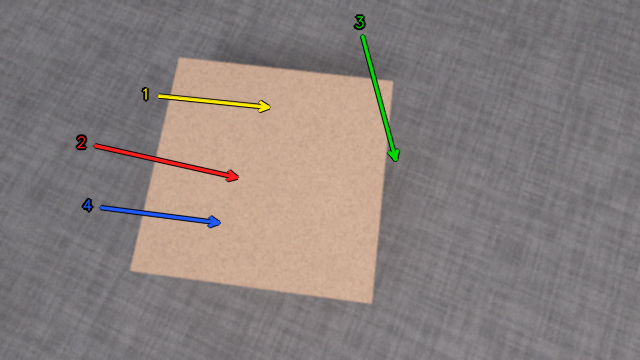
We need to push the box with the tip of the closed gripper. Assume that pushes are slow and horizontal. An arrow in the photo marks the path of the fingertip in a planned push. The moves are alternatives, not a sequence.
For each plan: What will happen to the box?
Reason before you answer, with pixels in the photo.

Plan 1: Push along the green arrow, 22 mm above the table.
Center of mass: (274, 182)
Path: (362, 36) to (395, 159)
Looking along the push, its line passes 61 mm left of the center of mass.
Pushing on the left turns it clockwise.
Answer: It slides, and turns clockwise by about 30° (seen from above).

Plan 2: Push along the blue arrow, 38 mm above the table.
Center of mass: (274, 182)
Path: (101, 207) to (218, 222)
Looking along the push, its line passes 24 mm right of the center of mass.
Pushing on the right turns it counterclockwise.
Answer: It slides, and turns counterclockwise by about 15° (seen from above).
